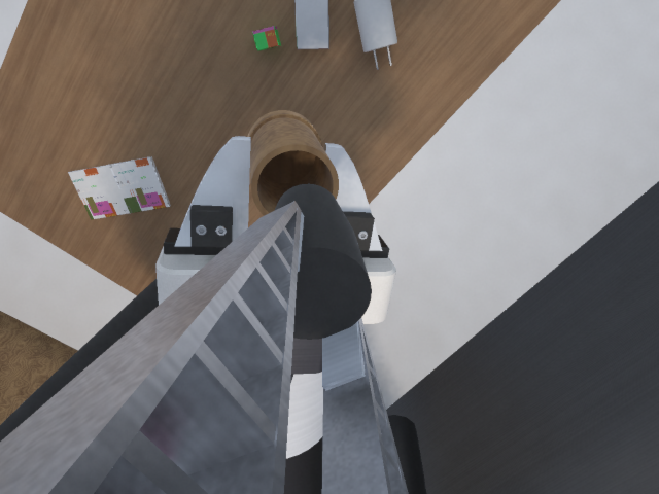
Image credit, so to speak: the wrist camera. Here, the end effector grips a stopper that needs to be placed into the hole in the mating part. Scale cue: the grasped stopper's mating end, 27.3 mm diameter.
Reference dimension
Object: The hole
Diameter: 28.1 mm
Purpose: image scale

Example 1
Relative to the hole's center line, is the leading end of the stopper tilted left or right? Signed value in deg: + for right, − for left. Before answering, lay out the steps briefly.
Leading end at (307, 212)
30 mm back along its center line: (310, 266)
If it were straight, that would be at (323, 259)
The difference has a component of 13.9 px left
At about 3.73 px/mm, that's 13.9 / 3.73 = 3.7 mm
Its tail end leans asin(3.7 / 30) = 7° that way, so its leading end points right
Answer: +7
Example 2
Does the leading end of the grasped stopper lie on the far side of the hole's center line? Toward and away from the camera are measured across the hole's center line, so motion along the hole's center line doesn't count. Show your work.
Leading end at (307, 212), hole at (295, 188)
Gap along the axis ≈ 18.9 mm
Pushed straight in, it lands at (300, 191)
Its miss has a component of 4.8 px to the far side
Scale that way ≈ 2.53 px/mm
Offset = 4.8 / 2.53 = 1.9 mm
Answer: Yes
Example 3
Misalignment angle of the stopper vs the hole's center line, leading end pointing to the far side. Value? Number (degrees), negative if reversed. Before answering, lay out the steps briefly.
If it were straight, the stopper would be seen about 26° from end-on
It's seen about 29° from end-on
Its tail end leans 29 - 26 = 3° to the far side, so its leading end points to the near side
Answer: -3
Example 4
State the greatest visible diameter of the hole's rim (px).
76 px
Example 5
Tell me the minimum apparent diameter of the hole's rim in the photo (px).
71 px
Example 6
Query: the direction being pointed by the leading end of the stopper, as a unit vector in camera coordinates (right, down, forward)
[-0.07, -0.55, 0.83]
